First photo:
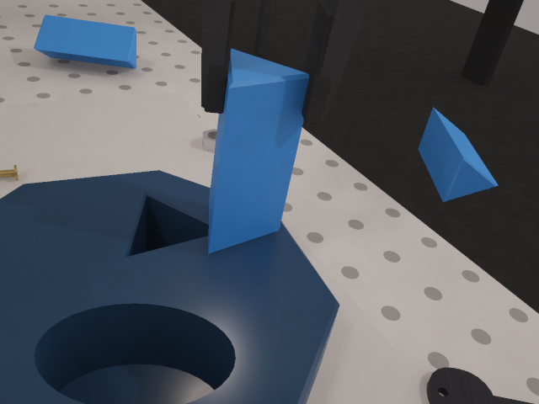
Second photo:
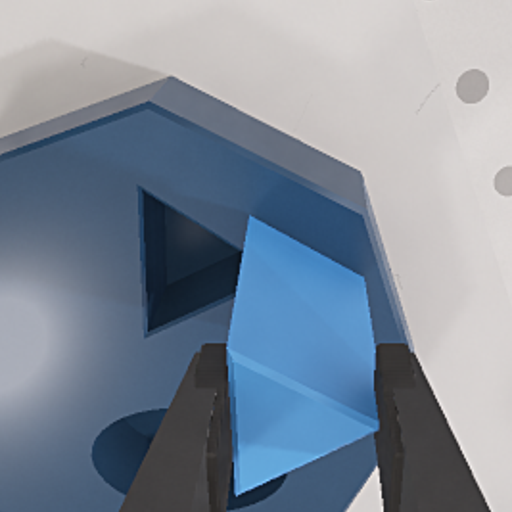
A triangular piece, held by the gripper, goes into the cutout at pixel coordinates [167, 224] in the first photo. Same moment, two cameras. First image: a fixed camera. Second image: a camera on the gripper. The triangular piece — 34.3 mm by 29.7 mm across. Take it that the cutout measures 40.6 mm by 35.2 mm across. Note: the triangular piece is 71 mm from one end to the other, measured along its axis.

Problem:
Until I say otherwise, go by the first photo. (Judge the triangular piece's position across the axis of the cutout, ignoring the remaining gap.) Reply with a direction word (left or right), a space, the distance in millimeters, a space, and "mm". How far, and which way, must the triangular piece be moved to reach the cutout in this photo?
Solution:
left 26.9 mm
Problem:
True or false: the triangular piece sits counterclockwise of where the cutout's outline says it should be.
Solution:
True.
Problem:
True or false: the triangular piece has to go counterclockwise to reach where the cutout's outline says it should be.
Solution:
False.
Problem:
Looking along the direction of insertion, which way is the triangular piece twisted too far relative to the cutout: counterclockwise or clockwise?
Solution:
counterclockwise
